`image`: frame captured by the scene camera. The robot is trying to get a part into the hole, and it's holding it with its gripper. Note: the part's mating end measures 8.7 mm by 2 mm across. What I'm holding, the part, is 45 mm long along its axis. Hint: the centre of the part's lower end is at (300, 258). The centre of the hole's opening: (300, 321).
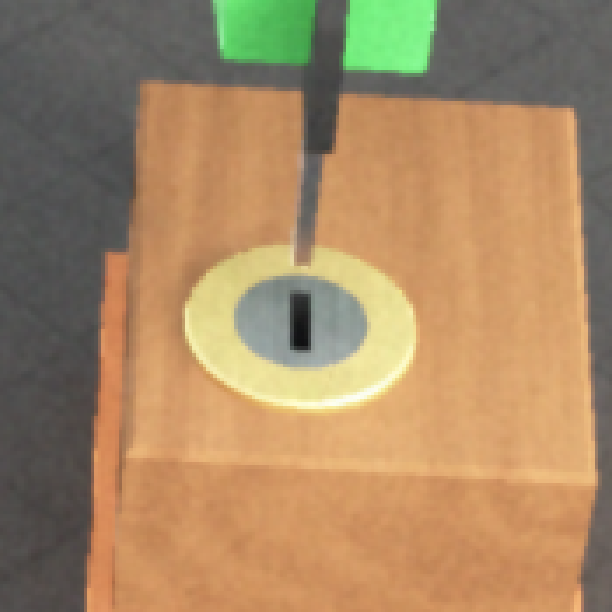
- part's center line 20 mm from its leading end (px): (315, 120)
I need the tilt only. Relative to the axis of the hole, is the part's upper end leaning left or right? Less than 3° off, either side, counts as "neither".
neither
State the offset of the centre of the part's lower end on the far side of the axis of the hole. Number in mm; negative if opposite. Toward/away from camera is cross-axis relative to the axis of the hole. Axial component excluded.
1
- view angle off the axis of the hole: 46°
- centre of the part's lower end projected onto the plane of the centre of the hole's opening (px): (294, 312)
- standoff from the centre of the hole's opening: 8 mm
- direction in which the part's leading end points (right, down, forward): [-0.08, 0.69, 0.72]
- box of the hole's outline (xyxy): [289, 291, 311, 351]
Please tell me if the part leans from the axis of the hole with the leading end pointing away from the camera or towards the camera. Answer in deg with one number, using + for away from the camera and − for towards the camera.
0
